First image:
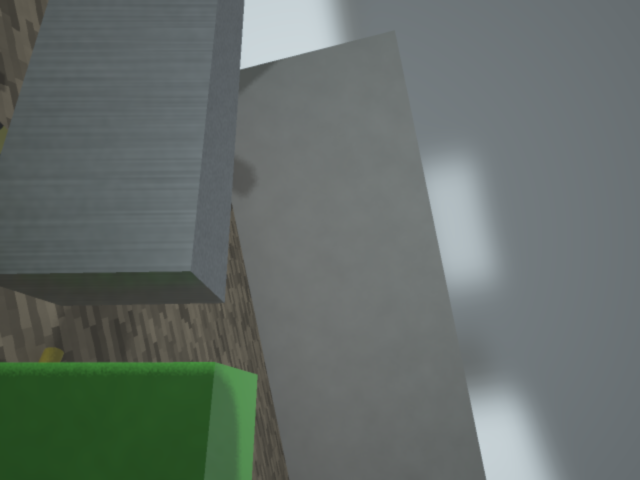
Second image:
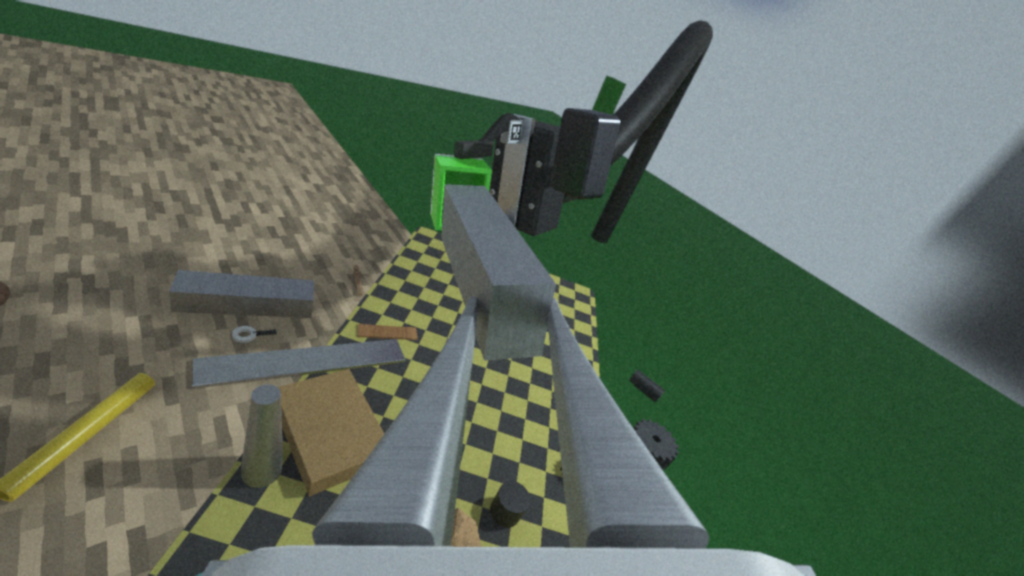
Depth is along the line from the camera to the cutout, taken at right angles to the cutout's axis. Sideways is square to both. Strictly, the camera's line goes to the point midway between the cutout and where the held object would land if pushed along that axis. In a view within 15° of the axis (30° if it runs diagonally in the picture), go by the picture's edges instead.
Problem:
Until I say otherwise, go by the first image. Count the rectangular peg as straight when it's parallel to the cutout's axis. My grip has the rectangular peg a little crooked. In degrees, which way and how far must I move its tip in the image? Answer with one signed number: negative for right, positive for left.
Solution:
2°
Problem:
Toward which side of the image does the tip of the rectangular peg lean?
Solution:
Right
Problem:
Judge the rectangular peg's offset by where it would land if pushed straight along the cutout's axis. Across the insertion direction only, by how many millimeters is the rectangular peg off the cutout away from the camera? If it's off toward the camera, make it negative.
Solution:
+3.6 mm
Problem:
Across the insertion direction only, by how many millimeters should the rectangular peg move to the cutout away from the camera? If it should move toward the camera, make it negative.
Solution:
-3.6 mm
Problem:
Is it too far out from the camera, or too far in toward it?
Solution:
Too far out from the camera, 3.6 mm.
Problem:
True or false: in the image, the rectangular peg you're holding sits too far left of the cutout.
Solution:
True
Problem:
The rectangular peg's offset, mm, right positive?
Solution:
-2.1 mm
